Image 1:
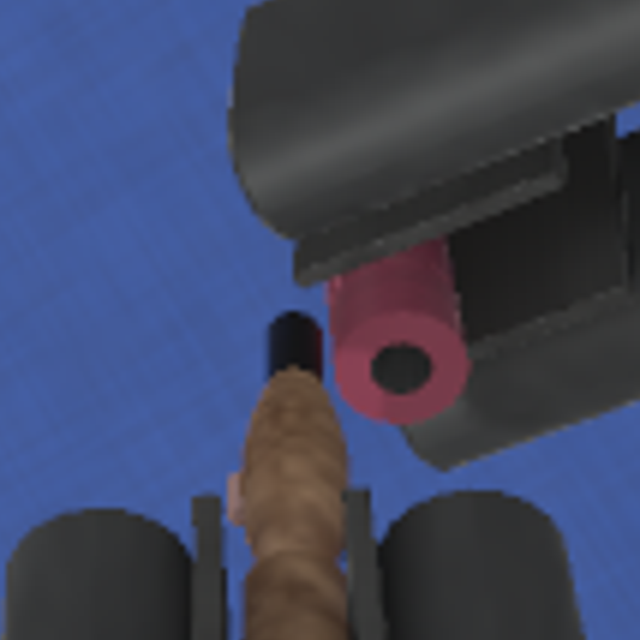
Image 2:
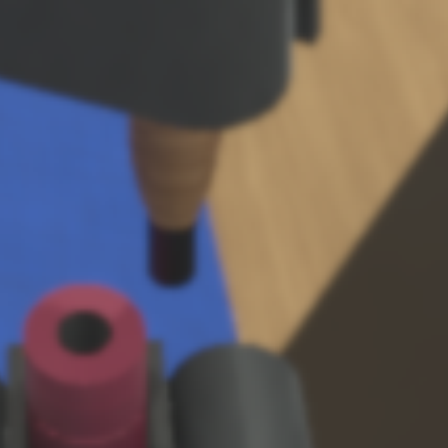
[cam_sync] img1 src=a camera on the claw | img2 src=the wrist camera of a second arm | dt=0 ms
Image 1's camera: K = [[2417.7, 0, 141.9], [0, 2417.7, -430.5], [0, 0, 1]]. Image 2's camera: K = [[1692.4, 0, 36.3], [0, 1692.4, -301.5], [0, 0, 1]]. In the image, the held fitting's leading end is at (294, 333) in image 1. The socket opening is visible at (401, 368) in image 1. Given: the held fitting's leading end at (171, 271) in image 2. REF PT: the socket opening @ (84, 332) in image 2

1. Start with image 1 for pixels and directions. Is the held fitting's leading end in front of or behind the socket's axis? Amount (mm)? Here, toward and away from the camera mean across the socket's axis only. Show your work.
Image 1: tip at (294, 333), socket at (401, 368)
Image 2: tip at (171, 271), socket at (84, 332)
Let g be the gap along the axis, d the offset away from image 1's camera, and s the offset to the right in image 1
s ≈ -6.6 mm
In image 1 it looks -2.9 mm out along the axis: 0.62 g + 0.79 d + 0.03 s = -2.9
In image 2 it looks 6.4 mm across the axis (right is positive): -0.92 d - 0.4 s = 6.4
Solving: g = 0.8 mm, d = -4.1 mm
So: in front, 4.1 mm
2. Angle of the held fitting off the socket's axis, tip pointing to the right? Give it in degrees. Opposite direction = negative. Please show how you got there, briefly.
Tip at (294, 333)
20 mm back along its center line: (296, 558)
If it were straight, that would be at (311, 557)
The difference has a component of 15.3 px to the left
At about 17.78 px/mm, that's 15.3 / 17.78 = 0.9 mm
Its rear end leans asin(0.9 / 20) = 3° that way, so its tip points to the right
So: 3
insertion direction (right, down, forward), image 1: [0.01, -0.33, 0.94]
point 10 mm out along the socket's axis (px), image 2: (80, 229)
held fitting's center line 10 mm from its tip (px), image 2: (173, 165)
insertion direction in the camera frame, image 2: [0.04, 0.88, 0.48]
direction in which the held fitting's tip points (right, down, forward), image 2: [0.02, 0.89, 0.45]
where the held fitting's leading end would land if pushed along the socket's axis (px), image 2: (171, 280)
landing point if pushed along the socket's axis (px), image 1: (293, 324)
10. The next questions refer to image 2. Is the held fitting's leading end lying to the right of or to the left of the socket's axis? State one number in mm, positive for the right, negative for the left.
6.3
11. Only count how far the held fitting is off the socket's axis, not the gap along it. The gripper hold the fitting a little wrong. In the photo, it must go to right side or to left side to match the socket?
Left side
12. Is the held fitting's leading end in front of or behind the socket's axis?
behind
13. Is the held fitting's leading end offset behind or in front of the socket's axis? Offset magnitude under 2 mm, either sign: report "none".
behind
